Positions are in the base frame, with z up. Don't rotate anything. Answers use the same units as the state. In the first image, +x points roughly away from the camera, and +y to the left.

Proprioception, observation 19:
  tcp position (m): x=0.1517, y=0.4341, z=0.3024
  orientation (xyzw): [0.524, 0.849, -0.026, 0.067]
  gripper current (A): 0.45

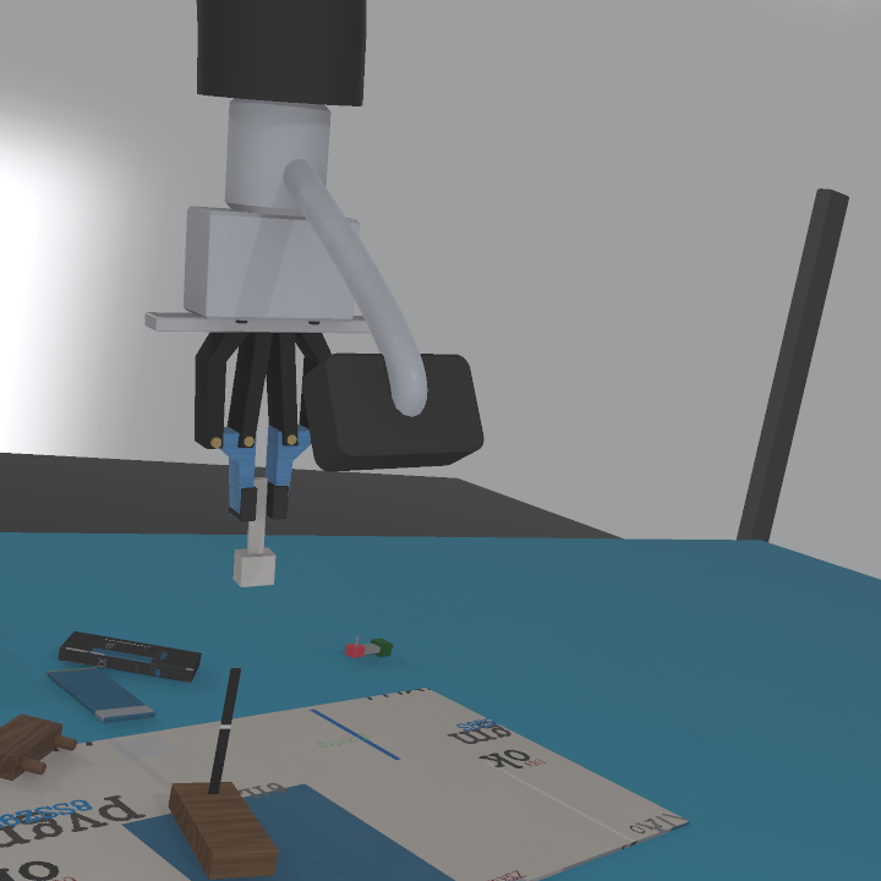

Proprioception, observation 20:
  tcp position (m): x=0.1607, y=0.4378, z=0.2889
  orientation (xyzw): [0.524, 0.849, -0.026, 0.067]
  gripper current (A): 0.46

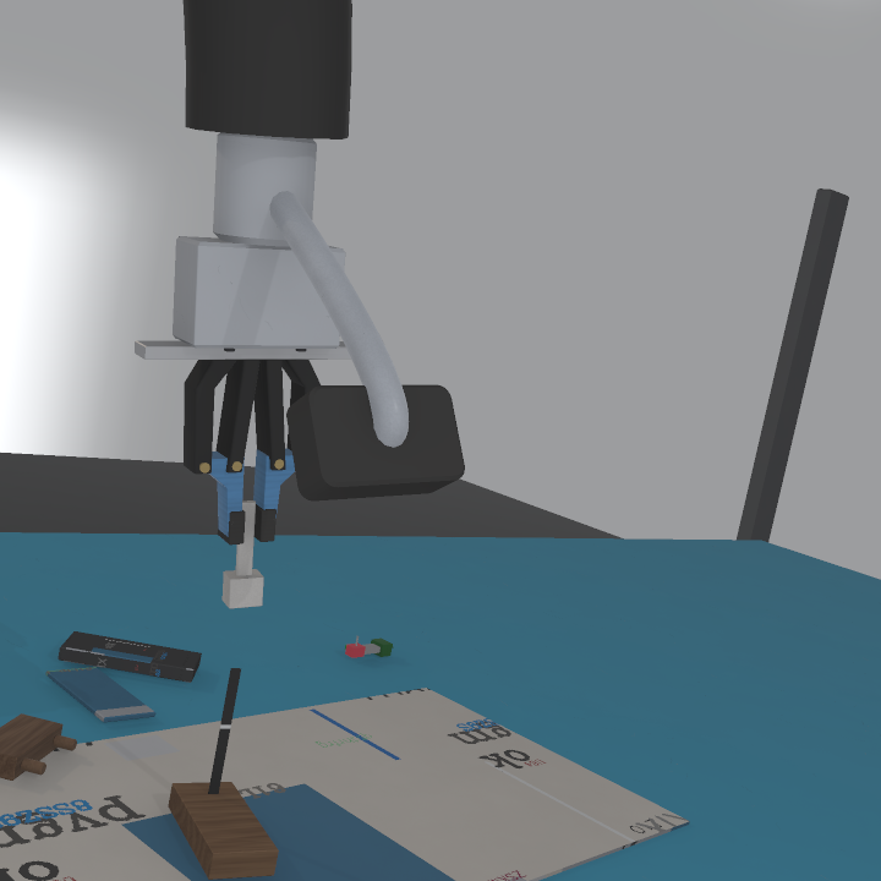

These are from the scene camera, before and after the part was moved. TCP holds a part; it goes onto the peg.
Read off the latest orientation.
[0.524, 0.849, -0.026, 0.067]
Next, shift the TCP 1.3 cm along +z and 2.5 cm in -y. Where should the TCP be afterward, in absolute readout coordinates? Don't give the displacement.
x=0.1607, y=0.4128, z=0.3019
